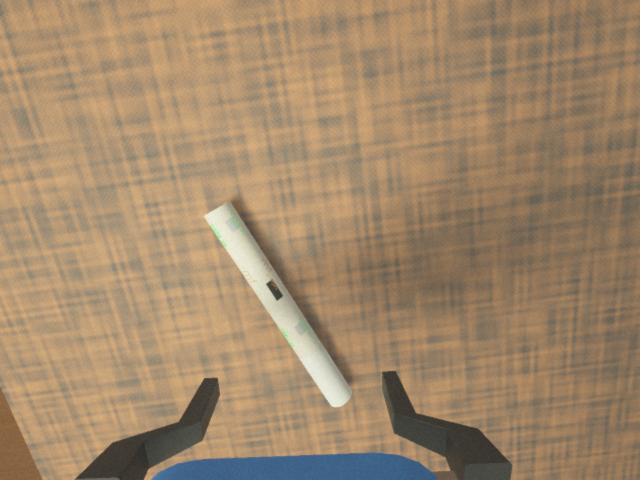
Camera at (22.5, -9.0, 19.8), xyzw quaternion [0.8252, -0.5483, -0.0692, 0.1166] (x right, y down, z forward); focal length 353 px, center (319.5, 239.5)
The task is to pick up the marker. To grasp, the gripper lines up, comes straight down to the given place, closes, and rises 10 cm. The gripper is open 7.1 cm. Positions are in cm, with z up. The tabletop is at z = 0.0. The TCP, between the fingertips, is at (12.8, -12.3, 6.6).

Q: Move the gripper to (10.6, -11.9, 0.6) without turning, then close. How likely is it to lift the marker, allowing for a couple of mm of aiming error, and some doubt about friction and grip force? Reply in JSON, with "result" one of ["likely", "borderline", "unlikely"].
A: {"result": "likely"}

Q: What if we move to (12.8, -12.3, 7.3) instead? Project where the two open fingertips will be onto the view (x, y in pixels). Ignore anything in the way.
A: (214, 397) and (384, 391)

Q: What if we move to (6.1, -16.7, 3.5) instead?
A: (268, 466) and (390, 461)

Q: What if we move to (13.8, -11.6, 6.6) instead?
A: (209, 362) and (375, 356)

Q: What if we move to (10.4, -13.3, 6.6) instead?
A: (222, 435) and (378, 429)
